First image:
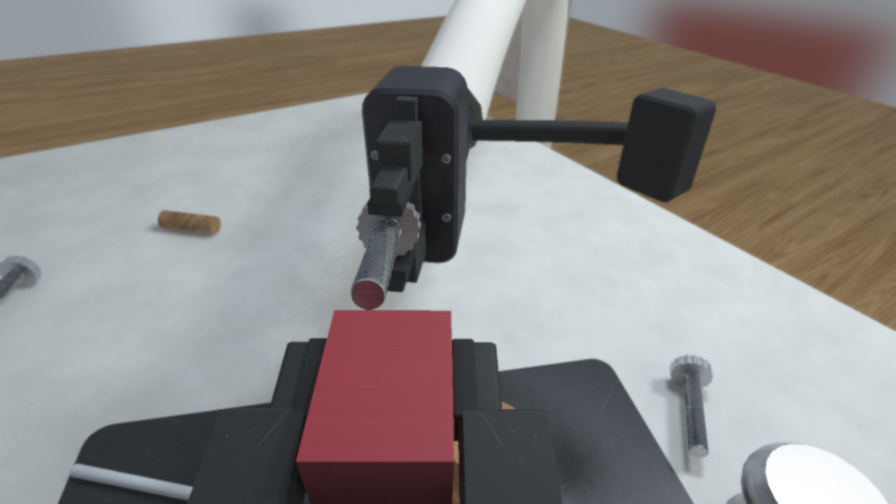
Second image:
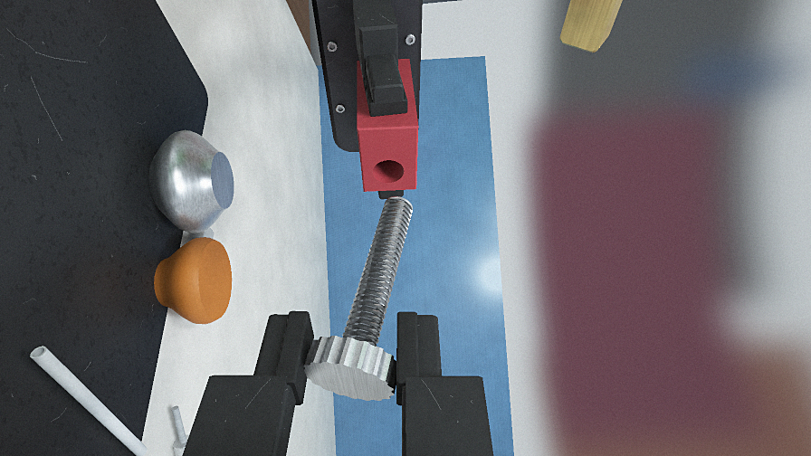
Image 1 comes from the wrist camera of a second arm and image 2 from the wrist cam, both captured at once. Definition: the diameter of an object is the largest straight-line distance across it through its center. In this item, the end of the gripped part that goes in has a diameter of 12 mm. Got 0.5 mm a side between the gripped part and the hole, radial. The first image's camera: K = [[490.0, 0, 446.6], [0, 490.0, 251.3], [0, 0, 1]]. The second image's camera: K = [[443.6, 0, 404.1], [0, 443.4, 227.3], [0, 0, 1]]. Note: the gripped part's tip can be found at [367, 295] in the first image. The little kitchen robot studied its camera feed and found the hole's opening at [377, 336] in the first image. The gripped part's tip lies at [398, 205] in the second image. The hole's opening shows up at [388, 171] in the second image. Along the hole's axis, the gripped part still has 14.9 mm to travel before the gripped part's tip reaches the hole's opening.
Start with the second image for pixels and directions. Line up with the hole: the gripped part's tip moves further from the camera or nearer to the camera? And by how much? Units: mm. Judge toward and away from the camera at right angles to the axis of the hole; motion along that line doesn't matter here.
Nearer, 4.7 mm

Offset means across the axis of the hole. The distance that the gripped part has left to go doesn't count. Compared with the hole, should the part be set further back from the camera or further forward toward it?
Further forward

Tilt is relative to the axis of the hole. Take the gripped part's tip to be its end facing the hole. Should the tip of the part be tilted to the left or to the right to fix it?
The tip should be tilted to the left.

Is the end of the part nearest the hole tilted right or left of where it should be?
right
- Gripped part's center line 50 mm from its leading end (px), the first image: [384, 240]
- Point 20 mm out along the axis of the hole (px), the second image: [390, 208]
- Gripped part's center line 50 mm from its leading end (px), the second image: [367, 315]
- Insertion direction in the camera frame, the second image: [-0.07, -0.78, 0.63]
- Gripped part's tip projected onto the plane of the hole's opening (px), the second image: [396, 179]
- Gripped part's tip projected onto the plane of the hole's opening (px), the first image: [361, 328]
